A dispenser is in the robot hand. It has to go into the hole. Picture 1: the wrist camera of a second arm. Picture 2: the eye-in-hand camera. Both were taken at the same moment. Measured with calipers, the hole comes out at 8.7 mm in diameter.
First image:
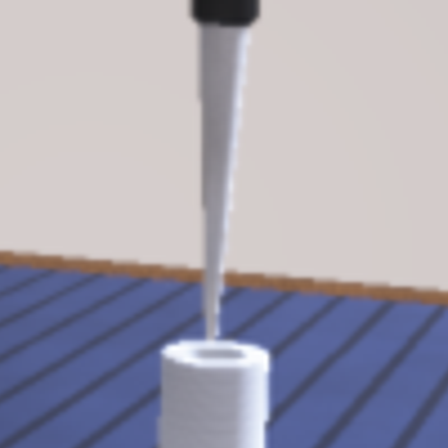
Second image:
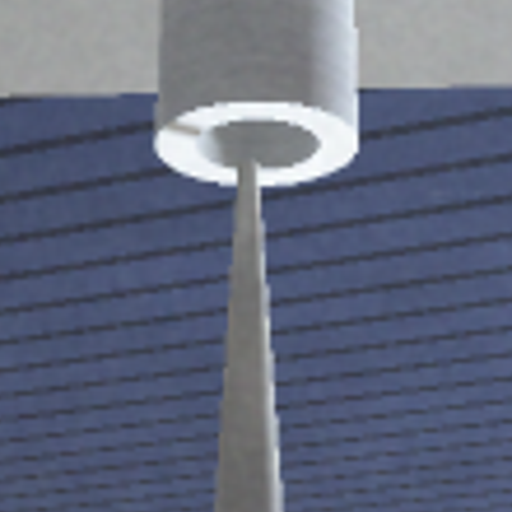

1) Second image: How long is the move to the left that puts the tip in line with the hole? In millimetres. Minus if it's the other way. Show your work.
Tip at [248, 163], hole at [257, 145]
Gap along the axis ≈ 1.5 mm
Pushed straight in, it lands at [248, 143]
Its miss has a component of 9.1 px to the left
Scale that way ≈ 14.6 px/mm
Offset = 9.1 / 14.6 = 0.6 mm
=> -0.6
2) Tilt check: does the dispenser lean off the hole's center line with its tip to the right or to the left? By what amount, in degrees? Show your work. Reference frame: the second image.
Tip at [248, 163]
20 mm back along its center line: [248, 464]
If it were straight, that would be at [247, 464]
The difference has a component of 1.3 px to the right
At about 16.22 px/mm, that's 1.3 / 16.22 = 0.1 mm
Its back end leans asin(0.1 / 20) = 0° that way
=> 0 degrees
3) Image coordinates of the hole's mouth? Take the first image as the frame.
[215, 353]
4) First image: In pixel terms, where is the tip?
[210, 342]
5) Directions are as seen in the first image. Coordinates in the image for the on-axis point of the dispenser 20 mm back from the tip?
[216, 191]
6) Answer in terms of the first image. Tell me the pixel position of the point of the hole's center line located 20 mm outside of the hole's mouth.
[221, 203]
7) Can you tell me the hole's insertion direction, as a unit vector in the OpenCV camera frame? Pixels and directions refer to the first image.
[-0.03, 0.98, 0.18]
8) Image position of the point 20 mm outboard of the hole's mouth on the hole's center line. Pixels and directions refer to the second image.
[257, 441]
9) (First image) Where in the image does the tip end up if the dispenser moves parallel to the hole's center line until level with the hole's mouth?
[210, 353]
